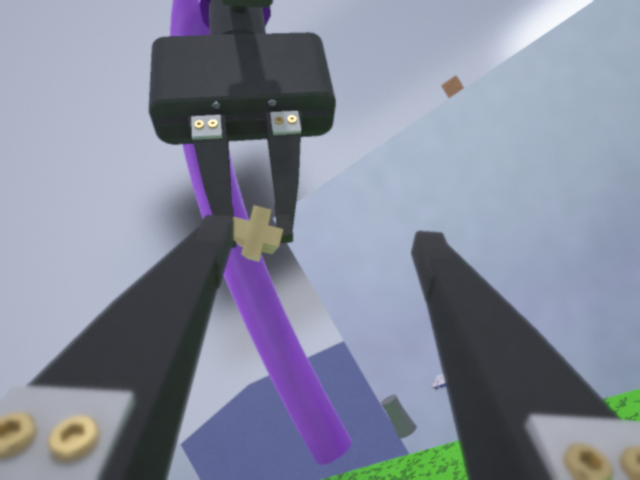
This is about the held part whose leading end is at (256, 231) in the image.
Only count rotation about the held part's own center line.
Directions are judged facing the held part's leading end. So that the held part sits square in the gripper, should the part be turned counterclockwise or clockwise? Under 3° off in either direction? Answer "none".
Counterclockwise
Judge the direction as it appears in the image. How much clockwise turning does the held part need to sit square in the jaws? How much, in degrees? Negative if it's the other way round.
-19
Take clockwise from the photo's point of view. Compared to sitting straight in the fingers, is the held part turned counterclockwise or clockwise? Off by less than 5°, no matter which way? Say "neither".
Clockwise
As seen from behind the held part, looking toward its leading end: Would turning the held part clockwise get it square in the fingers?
Yes
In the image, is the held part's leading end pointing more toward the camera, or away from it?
Toward
